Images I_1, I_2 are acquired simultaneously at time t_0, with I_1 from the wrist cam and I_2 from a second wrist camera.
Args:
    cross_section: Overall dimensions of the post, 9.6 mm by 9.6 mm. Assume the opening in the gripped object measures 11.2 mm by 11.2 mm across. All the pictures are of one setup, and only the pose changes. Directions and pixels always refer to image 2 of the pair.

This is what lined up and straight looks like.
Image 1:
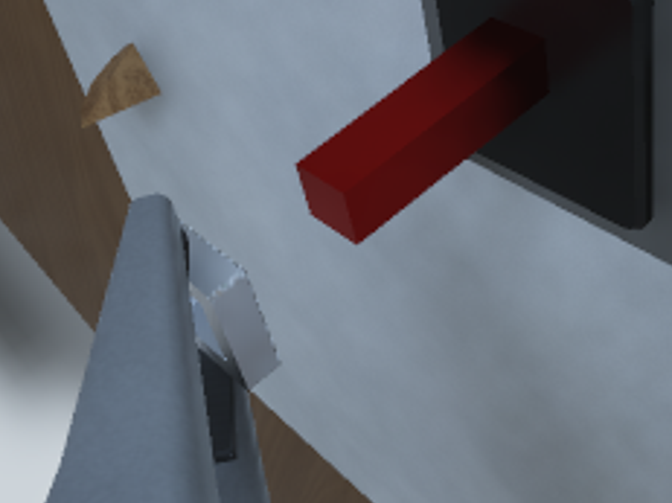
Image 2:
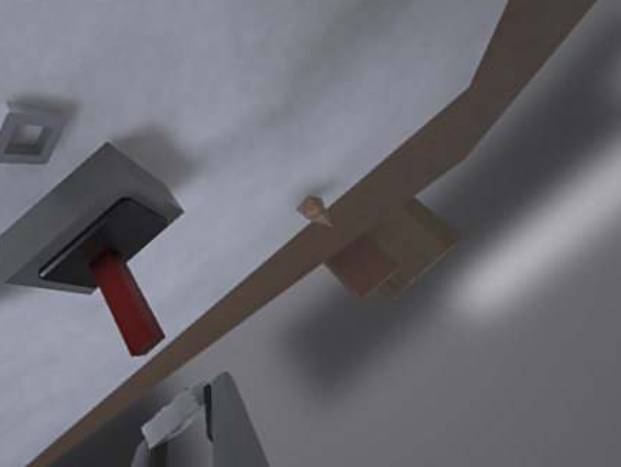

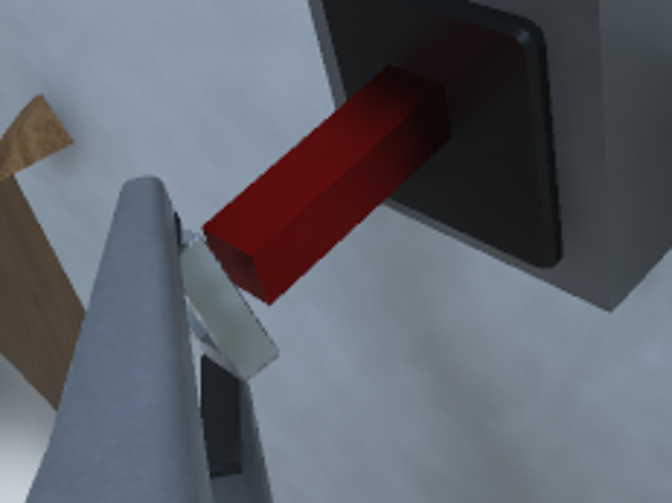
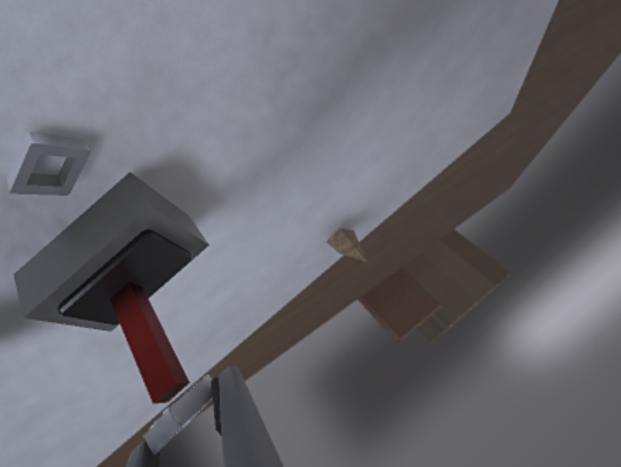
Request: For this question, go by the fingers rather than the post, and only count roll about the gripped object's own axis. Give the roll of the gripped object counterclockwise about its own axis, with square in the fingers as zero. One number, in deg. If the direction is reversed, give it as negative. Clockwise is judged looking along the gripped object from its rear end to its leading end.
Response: 31
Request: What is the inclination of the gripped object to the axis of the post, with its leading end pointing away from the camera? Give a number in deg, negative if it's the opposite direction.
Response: -8
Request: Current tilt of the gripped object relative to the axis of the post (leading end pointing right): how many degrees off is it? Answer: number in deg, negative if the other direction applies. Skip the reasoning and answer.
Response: -7
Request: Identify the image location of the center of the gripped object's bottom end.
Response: x=176, y=403
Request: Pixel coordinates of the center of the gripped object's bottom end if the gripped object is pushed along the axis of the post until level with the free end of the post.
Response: x=171, y=392

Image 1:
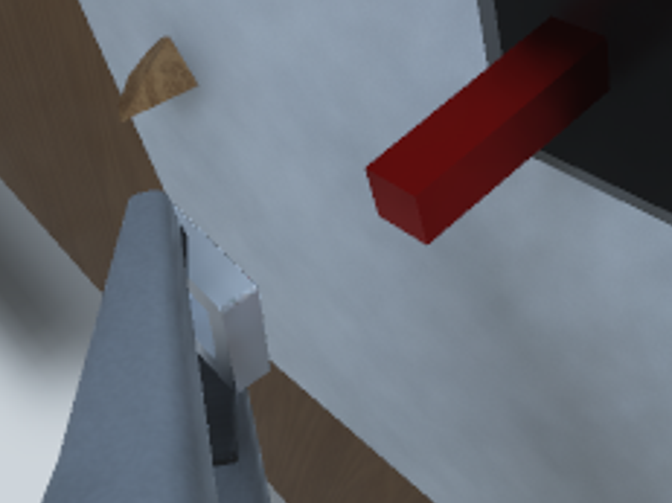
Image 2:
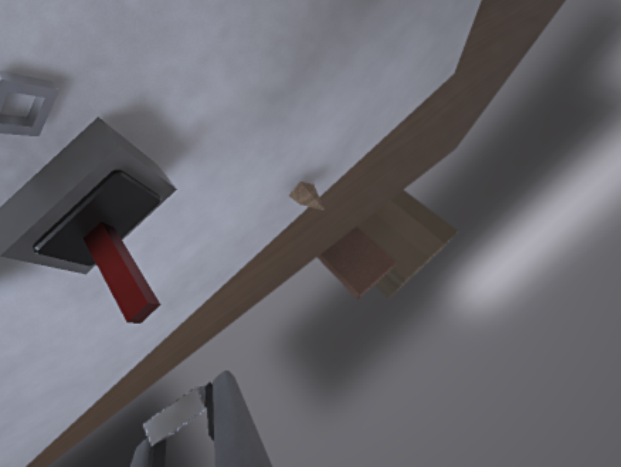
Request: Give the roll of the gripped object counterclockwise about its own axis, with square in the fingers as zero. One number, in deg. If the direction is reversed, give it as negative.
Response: -9
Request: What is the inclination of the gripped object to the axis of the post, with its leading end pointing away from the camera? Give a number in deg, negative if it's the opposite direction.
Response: -4
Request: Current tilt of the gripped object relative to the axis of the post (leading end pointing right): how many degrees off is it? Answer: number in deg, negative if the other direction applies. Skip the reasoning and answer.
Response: 5
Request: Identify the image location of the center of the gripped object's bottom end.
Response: x=177, y=402
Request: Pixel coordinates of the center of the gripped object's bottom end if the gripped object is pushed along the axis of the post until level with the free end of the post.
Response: x=136, y=325

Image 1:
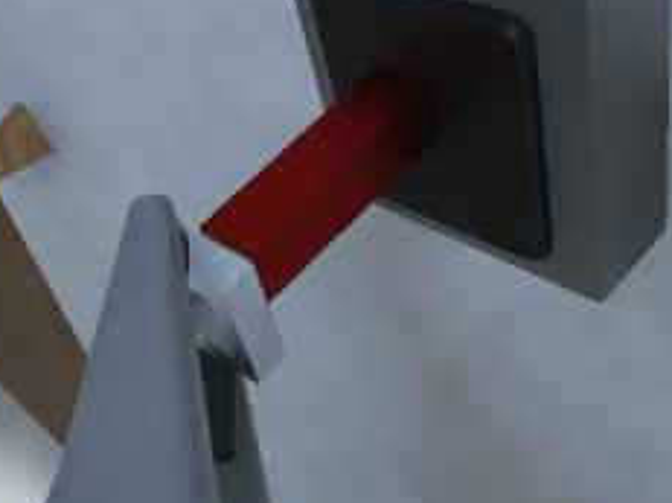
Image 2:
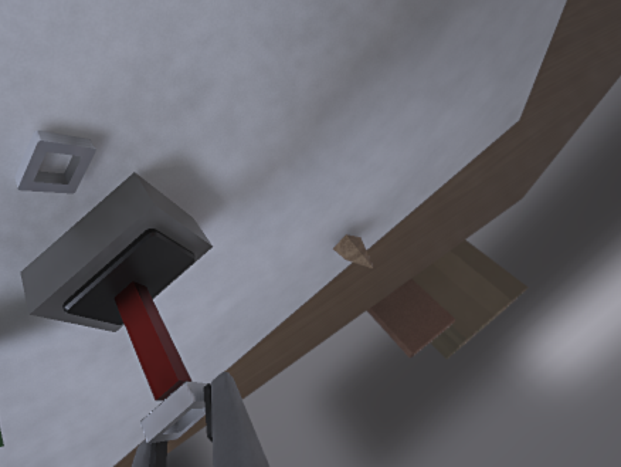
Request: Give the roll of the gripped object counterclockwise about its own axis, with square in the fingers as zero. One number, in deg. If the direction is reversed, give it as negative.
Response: 0
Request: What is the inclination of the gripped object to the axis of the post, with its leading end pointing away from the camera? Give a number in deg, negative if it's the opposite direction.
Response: 0
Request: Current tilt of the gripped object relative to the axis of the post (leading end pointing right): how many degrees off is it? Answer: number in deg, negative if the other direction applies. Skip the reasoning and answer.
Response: 0
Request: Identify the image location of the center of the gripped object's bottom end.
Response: x=177, y=401
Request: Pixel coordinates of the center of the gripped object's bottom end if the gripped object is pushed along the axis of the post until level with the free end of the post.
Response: x=172, y=391
